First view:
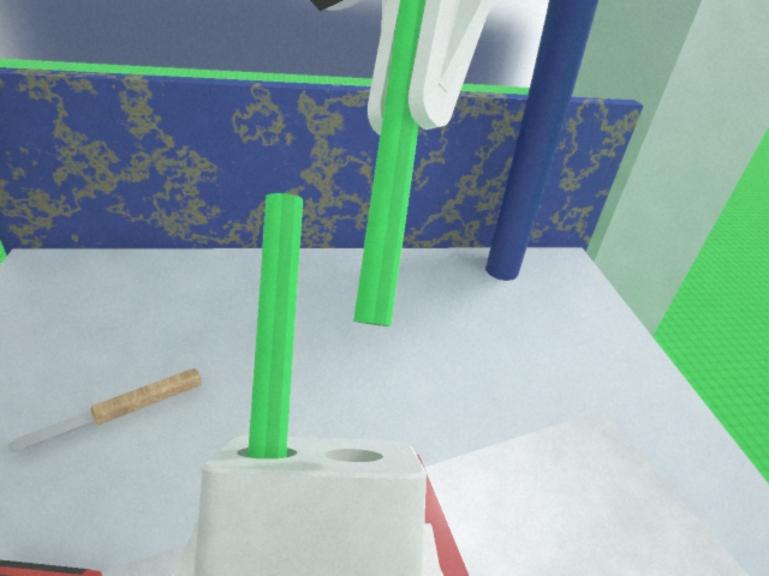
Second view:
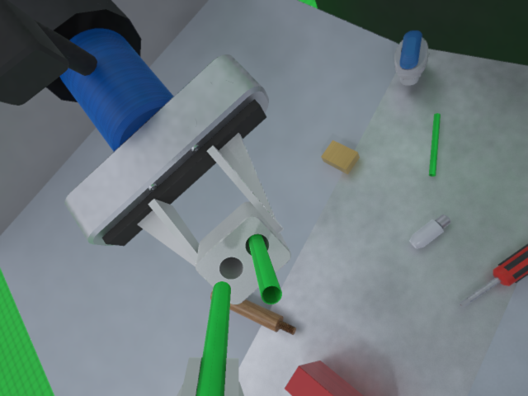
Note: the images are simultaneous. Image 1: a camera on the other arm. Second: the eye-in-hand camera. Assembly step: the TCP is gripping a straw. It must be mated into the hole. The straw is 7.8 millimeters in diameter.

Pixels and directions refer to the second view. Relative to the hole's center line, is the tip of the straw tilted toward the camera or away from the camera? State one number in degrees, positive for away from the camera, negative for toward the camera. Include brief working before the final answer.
Tip at x=222, y=289
50 mm back along its center line: x=212, y=375
If it were straight, that would be at x=222, y=364
The difference has a component of 10.1 px away from the camera
At about 2.92 px/mm, that's 10.1 / 2.92 = 3.5 mm
Its back end leans asin(3.5 / 50) = 4° that way, so its tip points toward the camera
Answer: -4

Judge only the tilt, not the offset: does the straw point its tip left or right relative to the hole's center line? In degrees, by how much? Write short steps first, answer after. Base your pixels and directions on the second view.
Tip at x=222, y=289
50 mm back along its center line: x=212, y=375
If it were straight, that would be at x=222, y=364
The difference has a component of 10.3 px left
At about 3.36 px/mm, that's 10.3 / 3.36 = 3.1 mm
Its back end leans asin(3.1 / 50) = 4° that way, so its tip points right
Answer: 4 deg right

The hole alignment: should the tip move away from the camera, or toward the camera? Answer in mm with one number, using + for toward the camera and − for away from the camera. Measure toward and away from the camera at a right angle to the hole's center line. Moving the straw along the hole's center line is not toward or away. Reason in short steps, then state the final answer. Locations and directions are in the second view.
The second view: tip at x=222, y=289, hole at x=231, y=268
The first view: tip at x=372, y=323, hole at x=353, y=455
Let g be the gap along the axis, d the offset away from the second view's camera, and s the offset to the right in the second view
s ≈ -4.7 mm
In the second view it looks 8.6 mm out along the axis: 0.39 g + 0.92 d + 0.03 s = 8.6
In the first view it looks 25.8 mm out along the axis: 0.98 g + 0.16 d + 0.13 s = 25.8
Solving: g = 27.3 mm, d = -2.1 mm
Answer: -2.1
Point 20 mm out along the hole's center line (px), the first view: x=358, y=358
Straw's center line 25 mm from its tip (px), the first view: x=388, y=205
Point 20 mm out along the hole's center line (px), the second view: x=232, y=285
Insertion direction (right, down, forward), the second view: [-0.12, -0.21, 0.97]
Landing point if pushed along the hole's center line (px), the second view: x=221, y=265
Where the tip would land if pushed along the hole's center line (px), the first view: x=365, y=460

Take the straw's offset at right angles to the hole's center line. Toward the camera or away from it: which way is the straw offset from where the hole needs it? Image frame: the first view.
Toward

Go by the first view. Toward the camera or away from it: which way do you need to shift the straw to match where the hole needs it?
Away
